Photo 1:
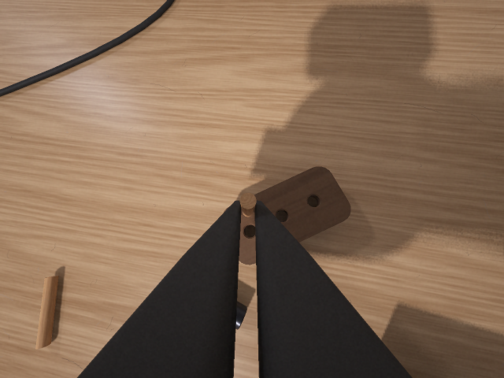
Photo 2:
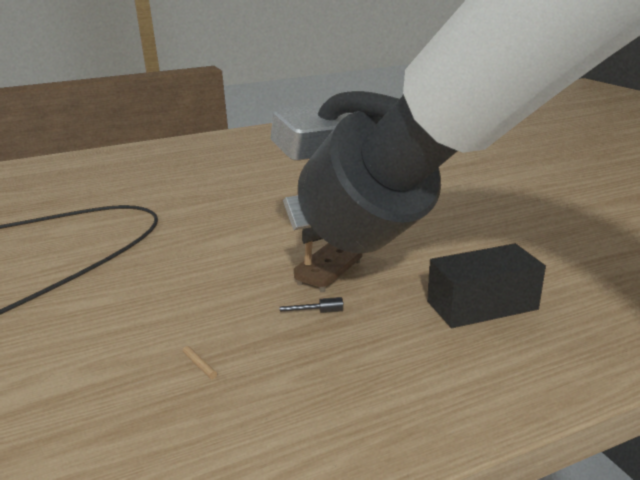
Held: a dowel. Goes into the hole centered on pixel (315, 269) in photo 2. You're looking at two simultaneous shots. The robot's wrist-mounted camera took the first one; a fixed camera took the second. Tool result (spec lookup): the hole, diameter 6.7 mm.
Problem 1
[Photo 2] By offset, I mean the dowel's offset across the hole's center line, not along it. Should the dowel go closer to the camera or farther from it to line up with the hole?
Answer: Closer
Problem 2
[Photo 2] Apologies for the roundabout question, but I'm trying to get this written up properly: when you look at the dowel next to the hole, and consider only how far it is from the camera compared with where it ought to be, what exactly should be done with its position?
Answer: Move it closer to the camera
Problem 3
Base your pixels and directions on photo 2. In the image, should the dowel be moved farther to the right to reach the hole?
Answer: Yes
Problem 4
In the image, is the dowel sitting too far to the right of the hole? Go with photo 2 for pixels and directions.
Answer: No
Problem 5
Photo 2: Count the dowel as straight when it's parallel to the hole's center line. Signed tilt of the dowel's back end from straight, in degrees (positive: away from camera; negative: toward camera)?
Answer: +3°
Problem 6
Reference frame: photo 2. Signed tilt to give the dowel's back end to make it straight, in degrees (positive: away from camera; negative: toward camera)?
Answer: -3°
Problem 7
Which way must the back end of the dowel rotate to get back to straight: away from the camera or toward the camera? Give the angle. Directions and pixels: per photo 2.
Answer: Toward the camera, 3°
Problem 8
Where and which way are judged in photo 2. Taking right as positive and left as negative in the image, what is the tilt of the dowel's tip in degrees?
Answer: -5°
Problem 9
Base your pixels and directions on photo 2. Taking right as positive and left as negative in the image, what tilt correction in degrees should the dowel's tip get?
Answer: 5°
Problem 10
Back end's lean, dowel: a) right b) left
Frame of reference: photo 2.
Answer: a
